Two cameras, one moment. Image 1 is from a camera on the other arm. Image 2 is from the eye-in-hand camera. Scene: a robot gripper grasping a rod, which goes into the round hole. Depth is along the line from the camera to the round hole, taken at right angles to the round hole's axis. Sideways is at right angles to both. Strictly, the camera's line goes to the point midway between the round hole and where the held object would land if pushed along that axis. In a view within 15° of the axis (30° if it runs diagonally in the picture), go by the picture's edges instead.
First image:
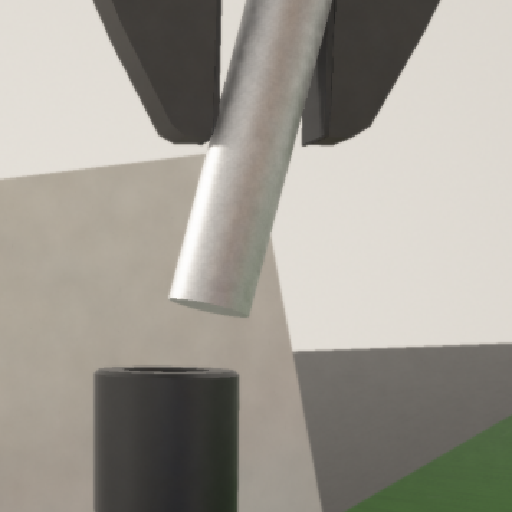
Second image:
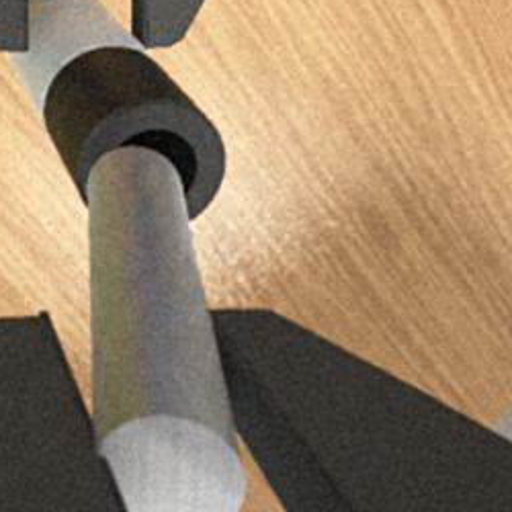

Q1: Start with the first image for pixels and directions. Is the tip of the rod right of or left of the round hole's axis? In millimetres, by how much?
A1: right, 4 mm
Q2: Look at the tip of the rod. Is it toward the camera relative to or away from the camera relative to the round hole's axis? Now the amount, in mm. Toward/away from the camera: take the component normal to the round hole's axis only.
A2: 0 mm
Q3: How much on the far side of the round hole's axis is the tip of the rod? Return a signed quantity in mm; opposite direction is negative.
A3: 0
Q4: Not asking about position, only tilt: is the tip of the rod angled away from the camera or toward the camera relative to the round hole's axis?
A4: toward
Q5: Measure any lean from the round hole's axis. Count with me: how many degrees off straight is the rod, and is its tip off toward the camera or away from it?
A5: 4.1 degrees, toward the camera.
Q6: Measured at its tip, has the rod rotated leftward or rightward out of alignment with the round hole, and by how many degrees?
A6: Leftward, 13.8°
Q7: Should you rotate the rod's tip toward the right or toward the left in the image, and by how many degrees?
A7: Toward the right, 13.8°
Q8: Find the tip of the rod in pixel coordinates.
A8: (208, 307)
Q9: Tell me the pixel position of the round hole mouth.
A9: (164, 369)
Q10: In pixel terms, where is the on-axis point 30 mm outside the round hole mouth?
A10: (166, 62)
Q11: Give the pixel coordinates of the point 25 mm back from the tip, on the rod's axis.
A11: (274, 54)
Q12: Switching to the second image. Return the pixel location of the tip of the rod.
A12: (133, 188)
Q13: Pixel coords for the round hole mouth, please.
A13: (152, 170)
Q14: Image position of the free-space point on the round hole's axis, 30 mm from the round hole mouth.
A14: (314, 402)
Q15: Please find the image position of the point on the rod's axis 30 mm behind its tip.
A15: (164, 446)
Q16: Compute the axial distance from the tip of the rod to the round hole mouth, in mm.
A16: 6 mm
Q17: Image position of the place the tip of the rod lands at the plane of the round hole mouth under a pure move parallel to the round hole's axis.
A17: (113, 155)
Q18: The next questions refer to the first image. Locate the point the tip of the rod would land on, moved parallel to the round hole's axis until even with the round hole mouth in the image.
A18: (207, 370)
